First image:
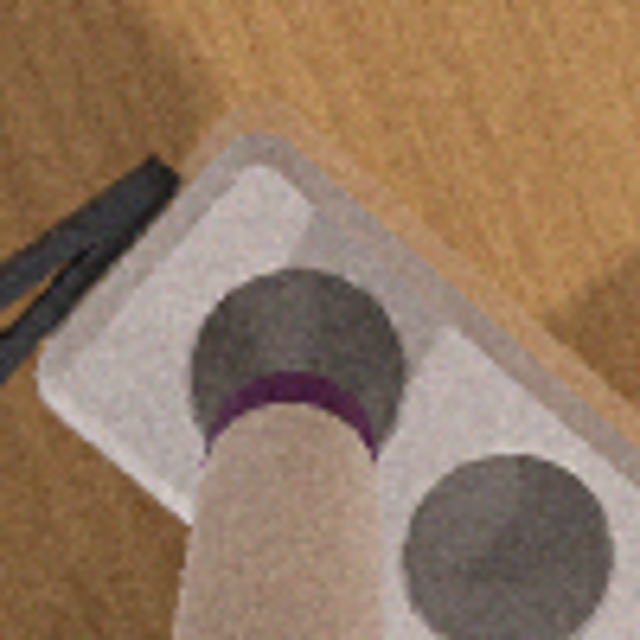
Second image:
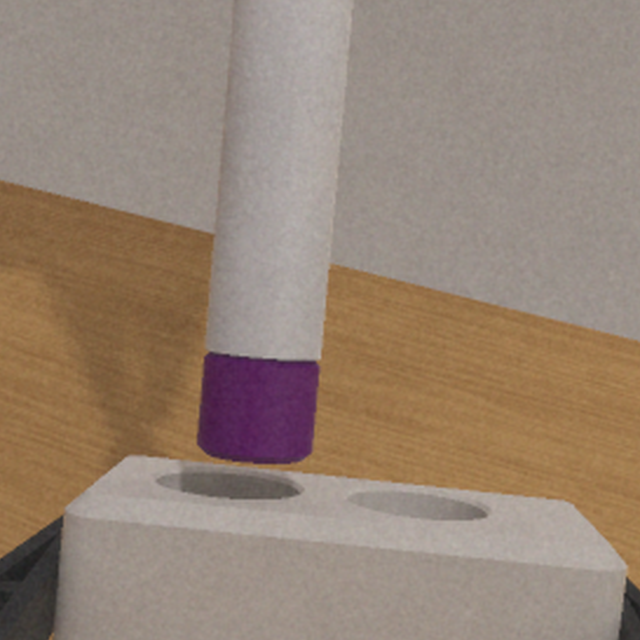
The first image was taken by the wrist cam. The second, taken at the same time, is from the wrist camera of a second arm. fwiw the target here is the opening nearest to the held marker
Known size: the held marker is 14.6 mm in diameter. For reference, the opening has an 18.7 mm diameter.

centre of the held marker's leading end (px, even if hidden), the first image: (291, 451)
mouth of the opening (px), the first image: (298, 375)
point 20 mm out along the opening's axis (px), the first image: (297, 434)
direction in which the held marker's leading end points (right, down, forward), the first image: [-0.02, -0.24, 0.97]
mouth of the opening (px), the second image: (228, 482)
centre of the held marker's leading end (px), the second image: (254, 455)
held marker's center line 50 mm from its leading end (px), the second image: (288, 55)
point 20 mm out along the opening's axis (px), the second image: (244, 330)
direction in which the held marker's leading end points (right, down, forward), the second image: [-0.09, 0.99, 0.06]
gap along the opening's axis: 5 mm
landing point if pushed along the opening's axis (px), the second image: (250, 491)
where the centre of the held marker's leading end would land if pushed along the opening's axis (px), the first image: (291, 437)
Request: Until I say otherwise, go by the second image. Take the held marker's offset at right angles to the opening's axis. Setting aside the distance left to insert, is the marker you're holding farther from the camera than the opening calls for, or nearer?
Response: Nearer
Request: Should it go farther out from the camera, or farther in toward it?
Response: Farther out from the camera, 5 mm.
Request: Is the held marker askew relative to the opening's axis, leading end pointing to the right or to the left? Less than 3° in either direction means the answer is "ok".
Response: ok
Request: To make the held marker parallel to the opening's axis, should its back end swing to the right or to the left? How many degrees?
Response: right, 1°
